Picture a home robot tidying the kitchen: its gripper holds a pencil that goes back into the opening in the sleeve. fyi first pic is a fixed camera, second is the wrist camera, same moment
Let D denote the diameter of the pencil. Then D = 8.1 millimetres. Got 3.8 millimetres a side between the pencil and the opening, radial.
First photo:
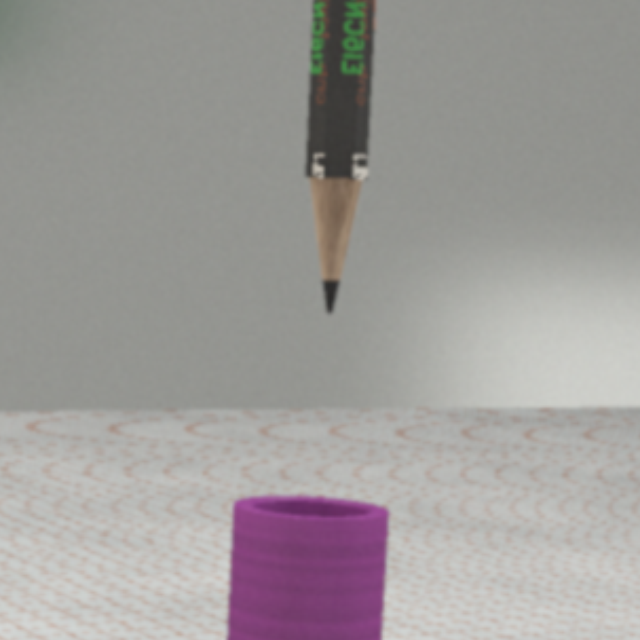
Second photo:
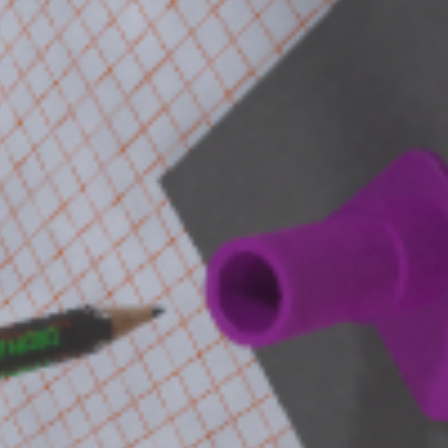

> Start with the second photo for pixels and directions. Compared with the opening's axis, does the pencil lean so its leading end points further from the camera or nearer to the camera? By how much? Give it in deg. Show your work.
If it were straight, the pencil would be seen about 42° from end-on
It's seen about 40° from end-on
Its rear end leans 42 - 40 = 2° nearer to the camera, so its leading end points further from the camera
=> 2° further
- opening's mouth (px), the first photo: (311, 507)
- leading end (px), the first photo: (329, 312)
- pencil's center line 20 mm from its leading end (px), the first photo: (336, 160)
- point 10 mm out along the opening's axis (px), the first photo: (314, 433)
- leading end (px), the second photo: (163, 310)
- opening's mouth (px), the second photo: (246, 293)
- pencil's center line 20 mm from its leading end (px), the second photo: (88, 330)
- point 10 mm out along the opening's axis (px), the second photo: (214, 301)
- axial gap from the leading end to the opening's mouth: 26.4 mm
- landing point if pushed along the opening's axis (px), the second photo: (253, 288)
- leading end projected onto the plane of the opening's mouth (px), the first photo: (319, 509)
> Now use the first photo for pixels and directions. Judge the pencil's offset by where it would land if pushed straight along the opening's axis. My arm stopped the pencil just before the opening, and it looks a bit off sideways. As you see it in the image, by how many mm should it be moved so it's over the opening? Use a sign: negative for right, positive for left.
+1.1 mm
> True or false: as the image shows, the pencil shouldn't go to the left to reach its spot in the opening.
False
